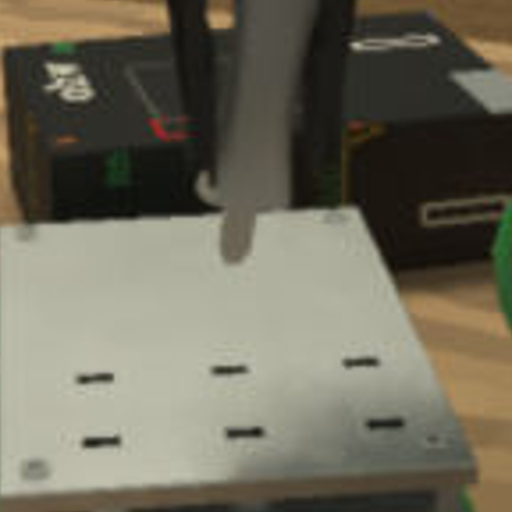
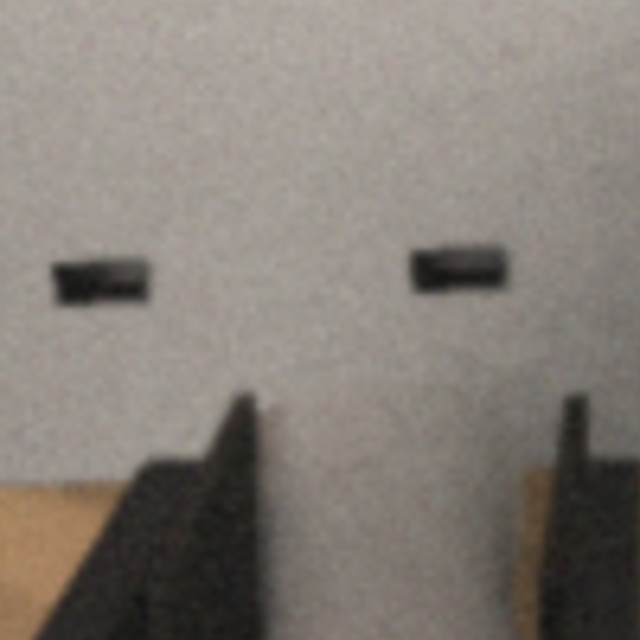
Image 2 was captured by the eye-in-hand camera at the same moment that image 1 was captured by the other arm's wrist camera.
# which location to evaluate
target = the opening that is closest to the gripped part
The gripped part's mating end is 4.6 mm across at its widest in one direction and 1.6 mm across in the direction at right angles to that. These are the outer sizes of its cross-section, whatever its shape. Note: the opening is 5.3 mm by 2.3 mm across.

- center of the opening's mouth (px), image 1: (244, 432)
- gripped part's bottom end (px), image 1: (231, 263)
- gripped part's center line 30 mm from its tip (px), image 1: (265, 63)
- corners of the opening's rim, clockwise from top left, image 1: (226, 430), (261, 427), (263, 435), (228, 437)
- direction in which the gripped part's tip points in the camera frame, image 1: [-0.15, 0.89, 0.44]
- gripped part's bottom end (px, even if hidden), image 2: (371, 415)
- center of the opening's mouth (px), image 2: (459, 269)
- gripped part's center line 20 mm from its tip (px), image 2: (387, 587)
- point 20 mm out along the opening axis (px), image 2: (423, 391)
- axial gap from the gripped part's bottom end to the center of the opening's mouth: 27.2 mm
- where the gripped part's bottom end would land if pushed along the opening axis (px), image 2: (429, 245)
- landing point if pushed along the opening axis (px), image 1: (232, 428)

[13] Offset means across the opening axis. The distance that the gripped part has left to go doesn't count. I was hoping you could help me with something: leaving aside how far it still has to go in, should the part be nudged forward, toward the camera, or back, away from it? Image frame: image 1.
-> forward

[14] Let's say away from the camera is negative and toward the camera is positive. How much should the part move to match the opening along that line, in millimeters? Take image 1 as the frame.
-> +1.4 mm

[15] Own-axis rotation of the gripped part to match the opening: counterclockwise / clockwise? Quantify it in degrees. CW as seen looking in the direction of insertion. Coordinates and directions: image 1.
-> counterclockwise, 2°

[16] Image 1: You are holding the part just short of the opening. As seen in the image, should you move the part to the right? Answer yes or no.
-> Yes

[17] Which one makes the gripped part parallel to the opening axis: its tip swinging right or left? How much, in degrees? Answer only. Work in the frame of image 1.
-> right, 9°

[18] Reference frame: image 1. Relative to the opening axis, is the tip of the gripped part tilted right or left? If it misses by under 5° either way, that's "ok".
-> left

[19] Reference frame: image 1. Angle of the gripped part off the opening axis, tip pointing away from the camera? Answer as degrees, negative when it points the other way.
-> -1

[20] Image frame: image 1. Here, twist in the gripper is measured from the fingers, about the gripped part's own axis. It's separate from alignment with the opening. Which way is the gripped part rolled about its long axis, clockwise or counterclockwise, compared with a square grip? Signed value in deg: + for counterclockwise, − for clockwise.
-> 0

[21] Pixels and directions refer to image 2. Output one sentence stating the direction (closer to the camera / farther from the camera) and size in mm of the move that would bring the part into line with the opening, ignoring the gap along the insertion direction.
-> Move it 0.9 mm farther from the camera.
